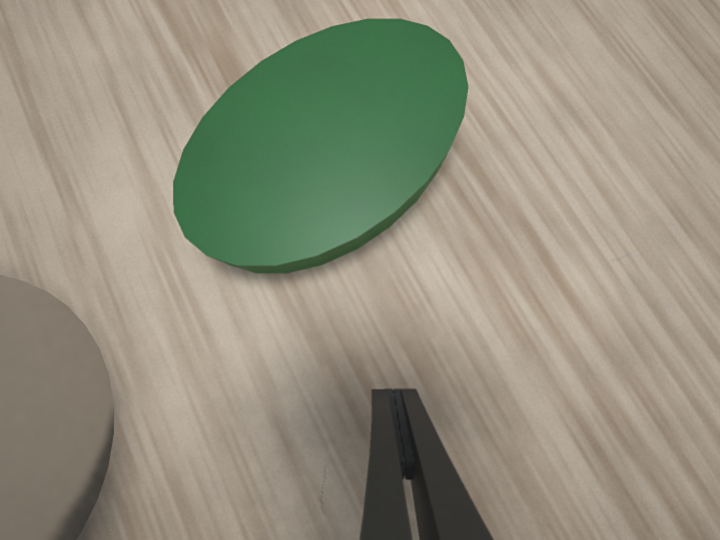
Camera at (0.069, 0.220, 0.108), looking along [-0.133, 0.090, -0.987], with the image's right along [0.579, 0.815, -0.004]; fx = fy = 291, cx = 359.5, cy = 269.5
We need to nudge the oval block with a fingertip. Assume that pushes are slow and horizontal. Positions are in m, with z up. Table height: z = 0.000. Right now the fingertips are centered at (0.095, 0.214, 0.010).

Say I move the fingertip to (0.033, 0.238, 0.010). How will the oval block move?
It slides along with almost no turn.

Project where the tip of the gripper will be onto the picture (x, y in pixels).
(344, 203)
